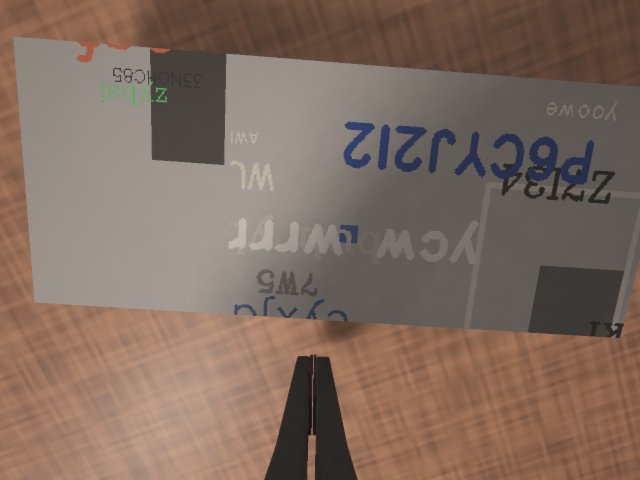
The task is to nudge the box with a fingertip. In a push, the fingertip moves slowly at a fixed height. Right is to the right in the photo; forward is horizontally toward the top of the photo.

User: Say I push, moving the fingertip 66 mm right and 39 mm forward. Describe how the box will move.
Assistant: It slides, and turns counterclockwise by about 15° (seen from above).
